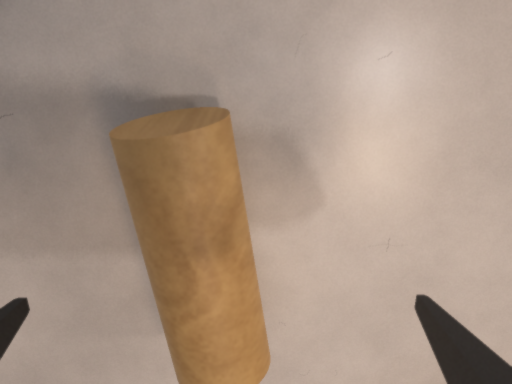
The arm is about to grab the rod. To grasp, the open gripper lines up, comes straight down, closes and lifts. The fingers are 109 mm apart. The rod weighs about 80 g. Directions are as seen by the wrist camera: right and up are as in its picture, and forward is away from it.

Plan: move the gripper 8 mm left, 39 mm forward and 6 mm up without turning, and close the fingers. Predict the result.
It's held firmly, and lifts cleanly.

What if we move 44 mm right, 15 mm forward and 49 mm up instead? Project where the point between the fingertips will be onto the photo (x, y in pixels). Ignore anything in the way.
(365, 136)
